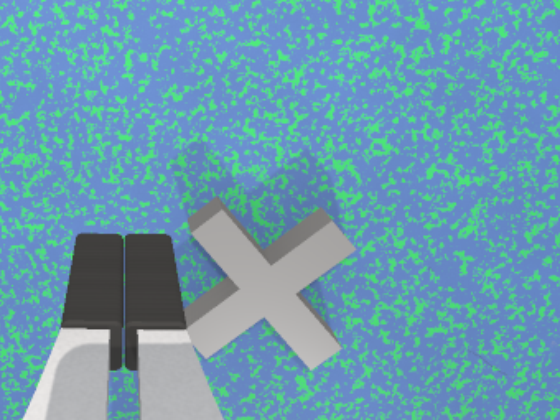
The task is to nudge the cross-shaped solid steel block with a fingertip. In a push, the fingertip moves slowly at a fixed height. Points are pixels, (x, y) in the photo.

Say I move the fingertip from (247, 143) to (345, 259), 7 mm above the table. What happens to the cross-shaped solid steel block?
It slides, and turns clockwise by about 30° (seen from above).
